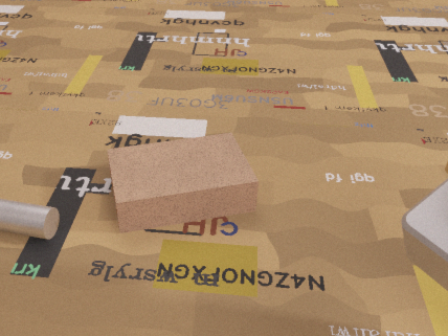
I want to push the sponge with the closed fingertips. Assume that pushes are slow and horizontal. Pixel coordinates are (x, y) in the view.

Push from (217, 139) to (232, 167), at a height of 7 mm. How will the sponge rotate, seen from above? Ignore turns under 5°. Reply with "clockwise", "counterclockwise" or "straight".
clockwise

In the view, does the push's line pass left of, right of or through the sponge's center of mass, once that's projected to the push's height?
Right of it

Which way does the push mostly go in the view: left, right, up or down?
down
